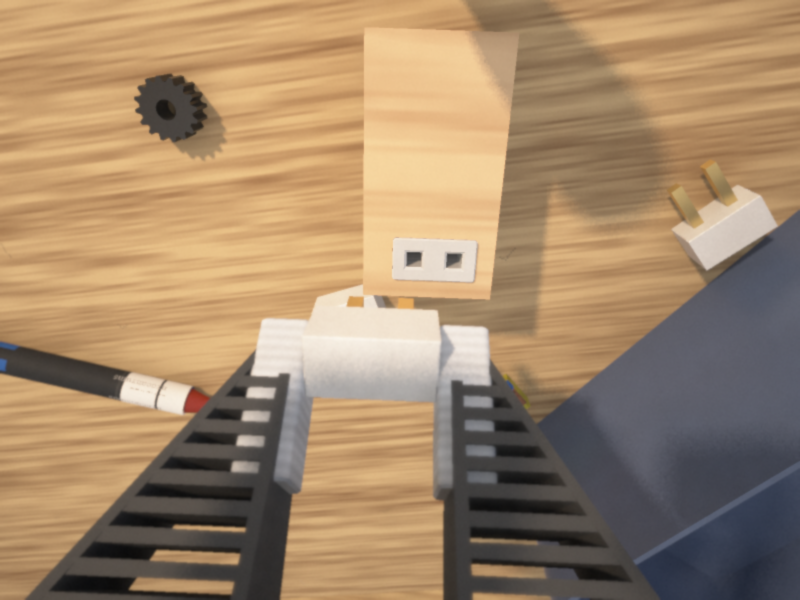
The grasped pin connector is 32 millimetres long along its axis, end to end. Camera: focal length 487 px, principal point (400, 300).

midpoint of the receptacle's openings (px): (434, 261)
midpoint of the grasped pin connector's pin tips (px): (381, 304)
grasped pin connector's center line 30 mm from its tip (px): (371, 366)
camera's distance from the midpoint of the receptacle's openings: 14.7 cm
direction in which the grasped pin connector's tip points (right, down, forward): [0.02, -0.38, 0.92]
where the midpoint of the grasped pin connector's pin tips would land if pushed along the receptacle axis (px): (386, 265)
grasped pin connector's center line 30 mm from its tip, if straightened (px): (372, 366)
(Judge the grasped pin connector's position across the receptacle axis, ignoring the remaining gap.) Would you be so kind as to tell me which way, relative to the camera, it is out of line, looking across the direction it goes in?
Away from the camera
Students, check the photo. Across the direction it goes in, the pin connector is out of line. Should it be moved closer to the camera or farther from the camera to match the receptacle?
Closer
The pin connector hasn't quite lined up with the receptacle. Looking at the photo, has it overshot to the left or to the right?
It has overshot to the left.
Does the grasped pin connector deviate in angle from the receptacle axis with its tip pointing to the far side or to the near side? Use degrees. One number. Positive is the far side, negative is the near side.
0.0
